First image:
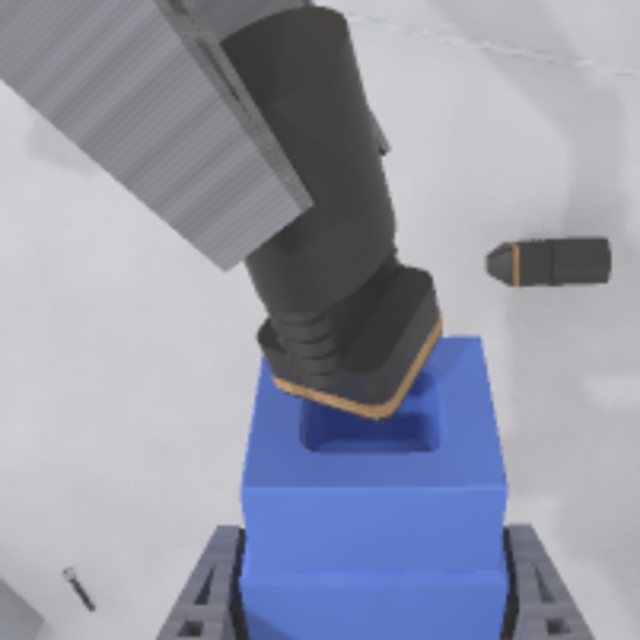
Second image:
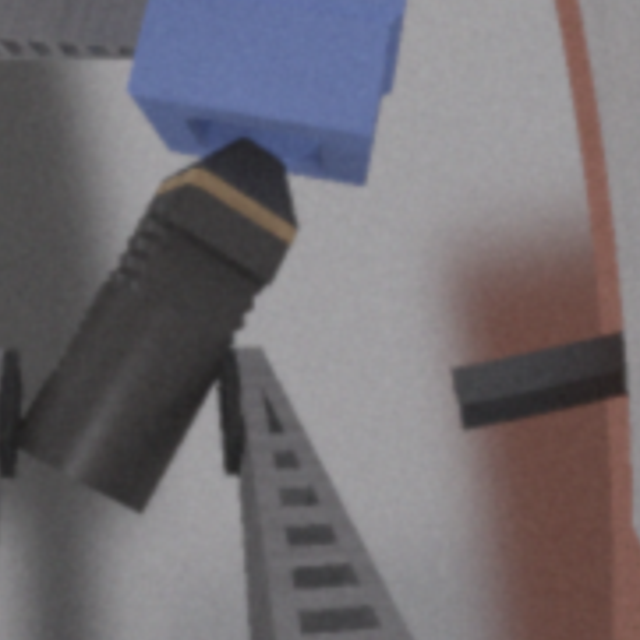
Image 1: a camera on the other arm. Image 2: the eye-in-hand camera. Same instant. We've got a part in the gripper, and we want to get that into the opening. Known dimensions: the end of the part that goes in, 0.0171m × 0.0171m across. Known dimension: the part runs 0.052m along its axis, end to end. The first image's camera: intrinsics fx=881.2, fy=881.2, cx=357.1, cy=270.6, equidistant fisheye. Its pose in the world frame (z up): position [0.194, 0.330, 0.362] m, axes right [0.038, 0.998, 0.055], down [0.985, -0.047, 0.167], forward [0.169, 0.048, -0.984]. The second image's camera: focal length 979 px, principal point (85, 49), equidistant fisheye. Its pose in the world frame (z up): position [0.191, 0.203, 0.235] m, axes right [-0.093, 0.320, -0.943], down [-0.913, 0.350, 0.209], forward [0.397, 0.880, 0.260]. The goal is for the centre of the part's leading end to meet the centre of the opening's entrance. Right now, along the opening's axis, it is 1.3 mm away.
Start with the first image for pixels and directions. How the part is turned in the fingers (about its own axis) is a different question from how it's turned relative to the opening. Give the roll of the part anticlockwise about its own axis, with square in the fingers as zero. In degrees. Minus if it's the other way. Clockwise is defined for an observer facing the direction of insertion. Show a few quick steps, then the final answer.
Across its leading end, its midline runs from (349, 389) to (398, 404)
Square in the fingers, that would run from (346, 397) to (400, 396)
So it's rolled about 20° clockwise
=> -20
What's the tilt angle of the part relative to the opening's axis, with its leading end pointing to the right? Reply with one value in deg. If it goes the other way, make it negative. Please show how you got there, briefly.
Leading end at (373, 396)
50 mm back along its center line: (269, 72)
If it were straight, that would be at (370, 20)
The difference has a component of 95.7 px to the left
At about 9.96 px/mm, that's 95.7 / 9.96 = 9.6 mm
Its tail end leans asin(9.6 / 50) = 11° that way, so its leading end points to the right
=> 11
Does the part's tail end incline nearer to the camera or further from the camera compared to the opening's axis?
nearer
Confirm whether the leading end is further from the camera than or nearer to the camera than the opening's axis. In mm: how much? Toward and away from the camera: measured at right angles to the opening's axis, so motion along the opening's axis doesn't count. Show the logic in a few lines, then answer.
The first image: leading end at (373, 396), opening at (373, 404)
The second image: leading end at (255, 154), opening at (256, 145)
Let g be the gap along the axis, d the offset away from the first image's camera, and s the offset to the right in the first image
s ≈ 0.0 mm
In the first image it looks 1.1 mm out along the axis: 0.77 g + 0.63 d = 1.1
In the second image it looks 0.1 mm across the axis (right is positive): 0.99 d + 0.14 s = 0.1
Solving: g = 1.3 mm, d = 0.1 mm
=> further, 0.1 mm
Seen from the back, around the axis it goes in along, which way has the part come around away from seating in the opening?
Clockwise
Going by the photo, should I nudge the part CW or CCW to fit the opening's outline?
Nudge it 29° CCW.
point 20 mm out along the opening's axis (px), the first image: (372, 276)
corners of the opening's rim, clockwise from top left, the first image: (311, 366), (434, 365), (443, 447), (304, 448)
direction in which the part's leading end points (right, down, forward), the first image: [0.21, 0.71, 0.67]
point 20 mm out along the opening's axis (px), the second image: (225, 281)
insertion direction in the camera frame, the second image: [0.25, -0.93, 0.28]
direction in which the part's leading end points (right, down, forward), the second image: [0.49, -0.79, 0.37]
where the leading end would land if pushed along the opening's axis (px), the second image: (257, 145)
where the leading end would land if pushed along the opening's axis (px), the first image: (373, 404)
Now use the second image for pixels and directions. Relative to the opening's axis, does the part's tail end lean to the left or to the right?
left
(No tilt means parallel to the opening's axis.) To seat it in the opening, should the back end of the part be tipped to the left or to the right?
right
